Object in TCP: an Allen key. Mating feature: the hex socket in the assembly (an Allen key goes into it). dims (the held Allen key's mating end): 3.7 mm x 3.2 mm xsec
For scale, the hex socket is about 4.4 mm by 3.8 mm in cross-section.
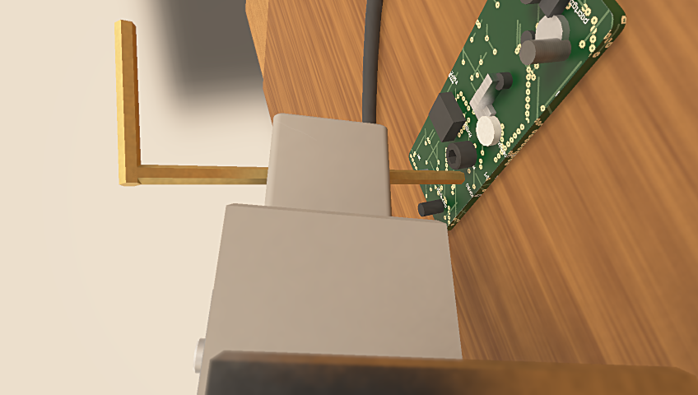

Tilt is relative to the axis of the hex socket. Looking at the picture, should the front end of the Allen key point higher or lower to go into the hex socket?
higher
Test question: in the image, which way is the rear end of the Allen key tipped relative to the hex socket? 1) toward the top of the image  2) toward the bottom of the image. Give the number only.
1
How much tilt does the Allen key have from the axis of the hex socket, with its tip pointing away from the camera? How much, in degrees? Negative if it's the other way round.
15
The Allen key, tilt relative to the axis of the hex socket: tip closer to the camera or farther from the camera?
Farther
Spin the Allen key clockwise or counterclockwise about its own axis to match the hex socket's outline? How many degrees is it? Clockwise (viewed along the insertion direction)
Unclear from this view: probably between 6° counterclockwise and 40° counterclockwise. I'd look again from closer, or from another side.
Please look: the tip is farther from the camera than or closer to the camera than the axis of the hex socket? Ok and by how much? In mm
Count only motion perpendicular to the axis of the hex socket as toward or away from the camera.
Closer, 4 mm
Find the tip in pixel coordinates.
(460, 177)
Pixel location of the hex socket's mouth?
(452, 156)
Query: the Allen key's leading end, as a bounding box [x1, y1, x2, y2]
[456, 171, 465, 184]
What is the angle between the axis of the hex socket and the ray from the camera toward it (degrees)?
60°
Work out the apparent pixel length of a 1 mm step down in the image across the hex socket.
3.6
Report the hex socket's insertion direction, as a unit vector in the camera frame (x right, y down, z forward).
[0.94, -0.17, 0.30]
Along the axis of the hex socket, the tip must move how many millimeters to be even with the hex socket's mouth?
1 mm
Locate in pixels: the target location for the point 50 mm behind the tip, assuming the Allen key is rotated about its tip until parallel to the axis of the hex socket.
(278, 212)
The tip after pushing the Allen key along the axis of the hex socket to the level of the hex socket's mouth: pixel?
(462, 177)
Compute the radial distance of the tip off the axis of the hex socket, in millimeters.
7 mm
